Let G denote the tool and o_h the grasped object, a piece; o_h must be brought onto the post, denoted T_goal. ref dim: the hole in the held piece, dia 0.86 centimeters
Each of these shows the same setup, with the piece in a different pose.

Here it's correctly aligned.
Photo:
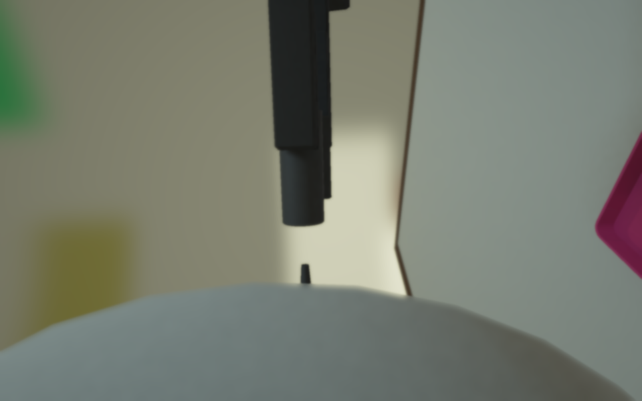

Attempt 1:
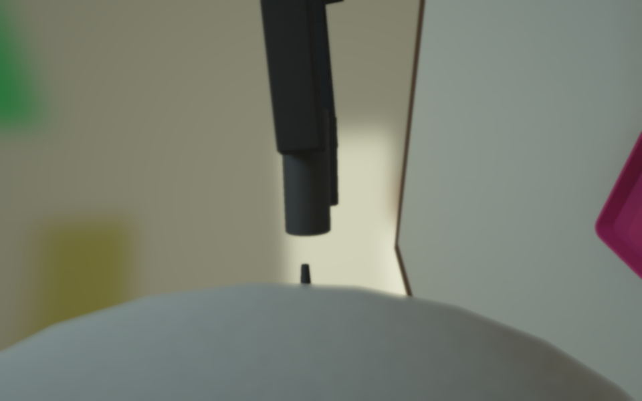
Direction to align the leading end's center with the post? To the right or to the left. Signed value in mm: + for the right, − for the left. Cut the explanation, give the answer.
-1
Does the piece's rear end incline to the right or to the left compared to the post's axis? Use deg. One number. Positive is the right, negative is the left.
0
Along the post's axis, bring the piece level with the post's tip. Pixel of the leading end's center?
(309, 274)

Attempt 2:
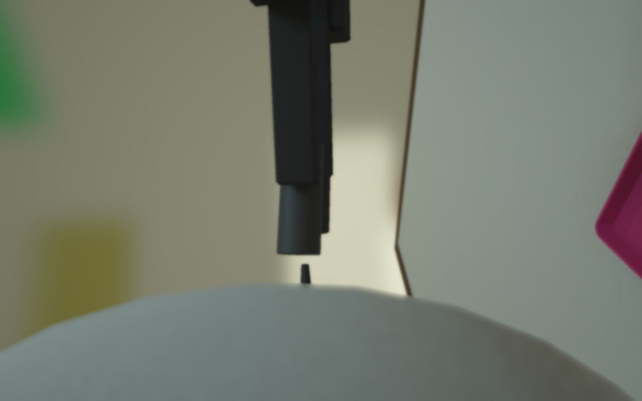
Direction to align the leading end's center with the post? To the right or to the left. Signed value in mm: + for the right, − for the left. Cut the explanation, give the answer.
2
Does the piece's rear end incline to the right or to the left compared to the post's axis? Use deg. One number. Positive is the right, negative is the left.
4
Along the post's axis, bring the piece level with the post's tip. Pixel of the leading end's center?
(299, 271)

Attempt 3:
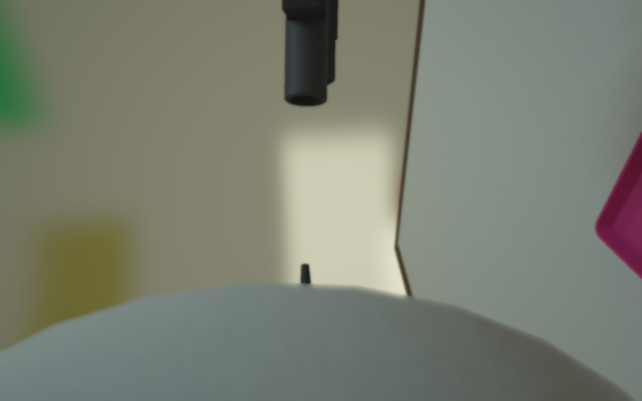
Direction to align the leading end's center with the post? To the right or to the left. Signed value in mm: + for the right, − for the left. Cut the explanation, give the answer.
-2
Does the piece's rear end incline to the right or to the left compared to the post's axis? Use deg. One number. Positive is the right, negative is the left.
3
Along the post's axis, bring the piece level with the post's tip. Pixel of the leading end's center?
(310, 260)

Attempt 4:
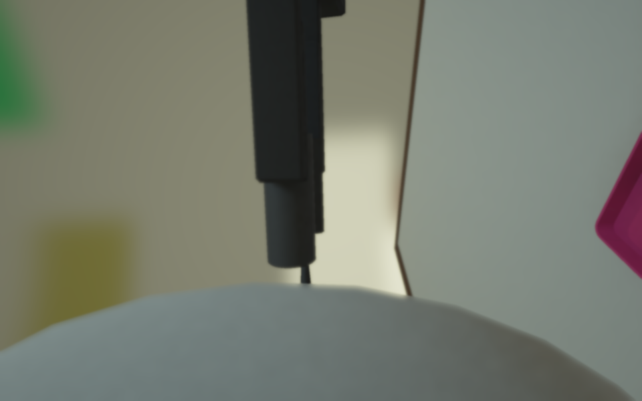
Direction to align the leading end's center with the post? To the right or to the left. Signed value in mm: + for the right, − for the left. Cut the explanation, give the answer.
3
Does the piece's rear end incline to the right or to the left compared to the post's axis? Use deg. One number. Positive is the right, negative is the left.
0
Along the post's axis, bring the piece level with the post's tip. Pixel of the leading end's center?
(292, 282)
